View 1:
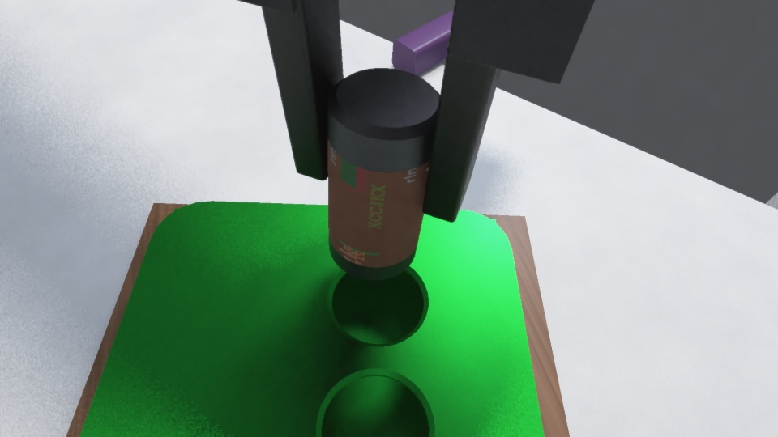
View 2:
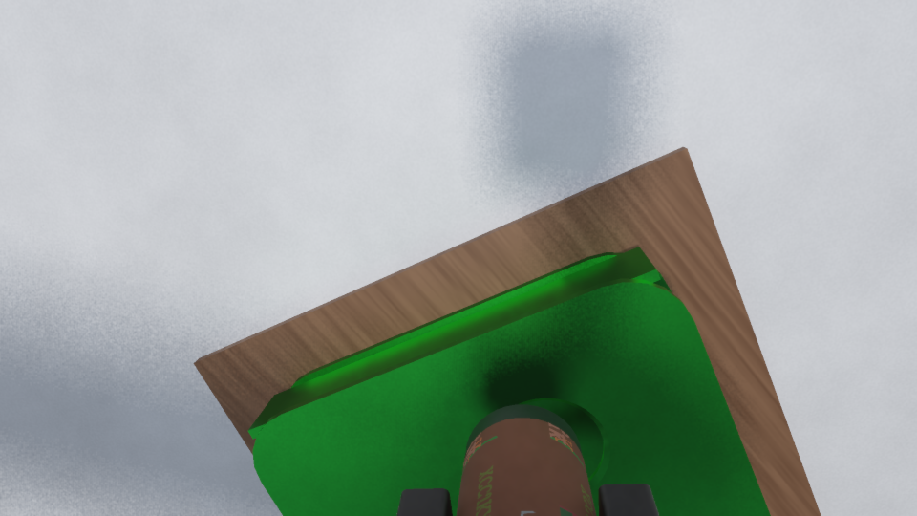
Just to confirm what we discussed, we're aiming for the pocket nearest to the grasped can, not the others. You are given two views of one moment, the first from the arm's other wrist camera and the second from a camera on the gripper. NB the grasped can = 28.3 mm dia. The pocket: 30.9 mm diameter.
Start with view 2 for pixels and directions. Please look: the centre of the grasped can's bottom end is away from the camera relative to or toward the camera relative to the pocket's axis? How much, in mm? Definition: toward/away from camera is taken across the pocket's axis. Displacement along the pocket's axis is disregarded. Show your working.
View 2: leading end at [523, 453], pocket at [547, 452]
View 1: leading end at [372, 247], pocket at [378, 298]
Let g be the gap along the axis, d the offset away from view 2's camera, and s the offset to the right in view 2
s ≈ -6.2 mm
In view 2 it looks -0.1 mm out along the axis: 0.59 g + 0.81 d + 0.03 s = -0.1
In view 1 it looks 16.1 mm out along the axis: 0.46 g - 0.85 d - 0.26 s = 16.1
Solving: g = 13.5 mm, d = -9.7 mm
=> toward, 9.7 mm

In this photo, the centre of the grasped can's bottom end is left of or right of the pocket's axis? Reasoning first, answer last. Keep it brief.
Leading end at [523, 453], pocket at [547, 452]
Gap along the axis ≈ 13.5 mm
Pushed straight in, it lands at [521, 422]
Its miss has a component of 23.1 px left
Scale that way ≈ 3.72 px/mm
Offset = 23.1 / 3.72 = 6.2 mm
=> left

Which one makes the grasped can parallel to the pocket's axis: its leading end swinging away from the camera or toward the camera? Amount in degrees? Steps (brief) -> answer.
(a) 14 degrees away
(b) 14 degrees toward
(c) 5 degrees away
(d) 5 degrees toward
If it were straight, the grasped can would be seen about 36° from end-on
It's seen about 31° from end-on
Its tail end leans 36 - 31 = 5° toward the camera, so its leading end points away from the camera
=> d
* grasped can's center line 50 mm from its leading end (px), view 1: [385, 123]
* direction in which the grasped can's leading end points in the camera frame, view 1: [-0.08, 0.66, 0.75]
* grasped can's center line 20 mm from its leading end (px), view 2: [525, 504]
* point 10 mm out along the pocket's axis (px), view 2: [549, 476]
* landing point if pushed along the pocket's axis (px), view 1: [371, 269]
